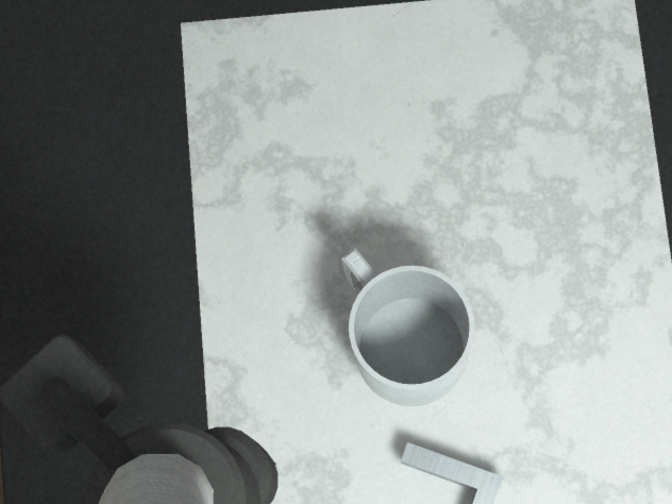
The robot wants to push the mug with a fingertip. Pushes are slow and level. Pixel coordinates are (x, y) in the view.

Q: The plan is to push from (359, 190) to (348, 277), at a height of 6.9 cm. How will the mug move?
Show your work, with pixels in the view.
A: In the view, it goes mostly down.
The center of mass is at (406, 334). Projected to the push's height, it's at (406, 327).
The push's line passes left of the center of mass.
Pushing down, left of the center of mass, turns it counterclockwise.
Answer: It slides, and turns counterclockwise by about 15° (seen from above).
